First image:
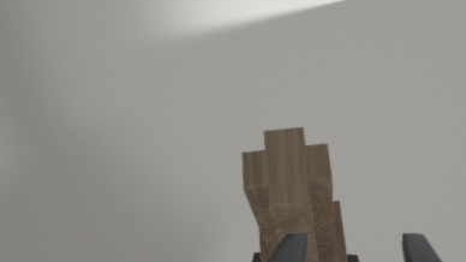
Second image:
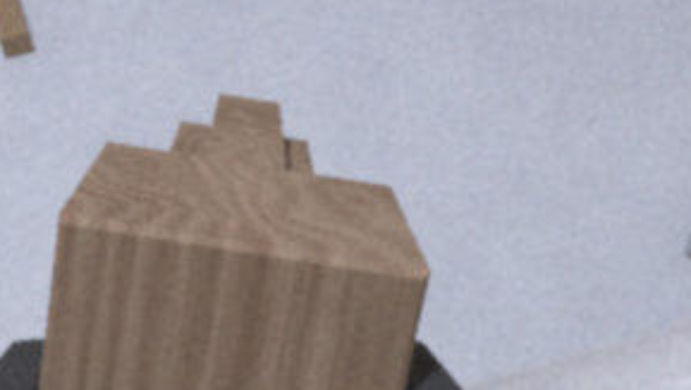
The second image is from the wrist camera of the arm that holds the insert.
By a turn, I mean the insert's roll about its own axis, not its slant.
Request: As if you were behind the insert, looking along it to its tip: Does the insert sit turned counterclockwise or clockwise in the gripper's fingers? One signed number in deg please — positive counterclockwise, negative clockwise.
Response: -8
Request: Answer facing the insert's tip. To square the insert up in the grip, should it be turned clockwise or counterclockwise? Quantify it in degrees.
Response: 8° clockwise
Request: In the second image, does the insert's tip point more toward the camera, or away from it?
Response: away
